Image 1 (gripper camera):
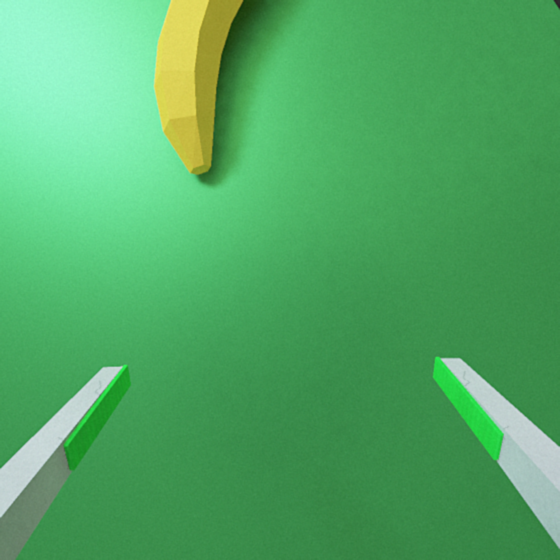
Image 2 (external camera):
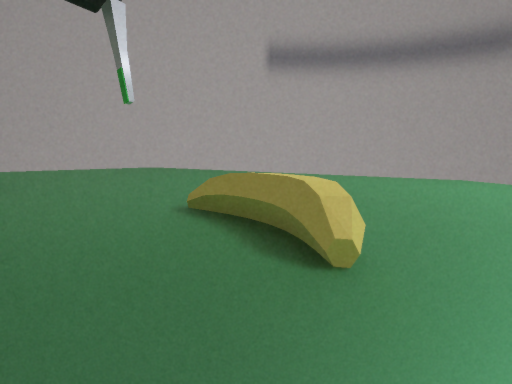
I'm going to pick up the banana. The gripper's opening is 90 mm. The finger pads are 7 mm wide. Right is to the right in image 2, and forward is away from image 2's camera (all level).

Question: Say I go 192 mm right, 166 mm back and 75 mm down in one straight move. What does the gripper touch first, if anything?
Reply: The banana
